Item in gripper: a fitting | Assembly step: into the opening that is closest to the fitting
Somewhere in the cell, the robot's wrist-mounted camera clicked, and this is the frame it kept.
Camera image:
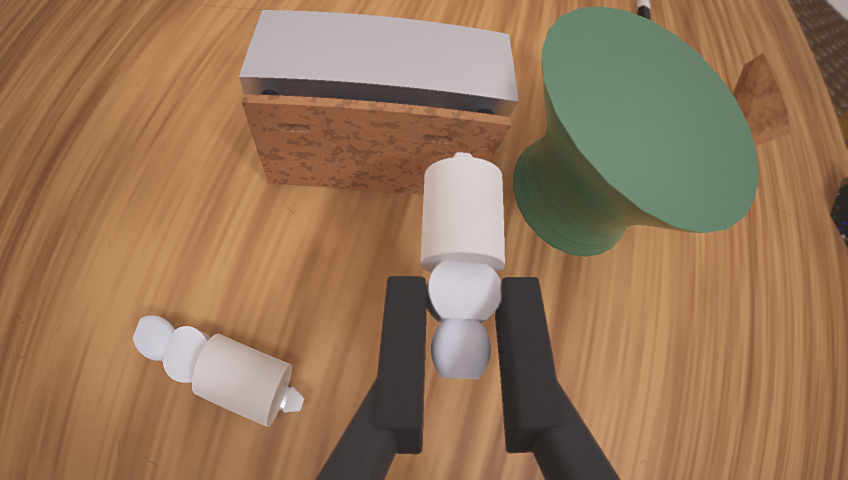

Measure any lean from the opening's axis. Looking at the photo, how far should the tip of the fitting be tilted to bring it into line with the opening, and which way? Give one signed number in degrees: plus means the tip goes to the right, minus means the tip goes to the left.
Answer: -2°
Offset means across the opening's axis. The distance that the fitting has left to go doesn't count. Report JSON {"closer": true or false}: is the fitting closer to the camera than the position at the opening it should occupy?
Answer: {"closer": true}
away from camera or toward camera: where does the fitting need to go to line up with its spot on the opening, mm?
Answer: away from camera, 3 mm
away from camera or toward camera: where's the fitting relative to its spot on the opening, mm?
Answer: toward camera, 3 mm
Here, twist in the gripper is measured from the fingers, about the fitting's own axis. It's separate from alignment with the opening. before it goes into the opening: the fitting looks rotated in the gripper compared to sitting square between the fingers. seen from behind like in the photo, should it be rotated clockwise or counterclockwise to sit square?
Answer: counterclockwise
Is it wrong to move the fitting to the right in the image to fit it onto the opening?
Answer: Yes
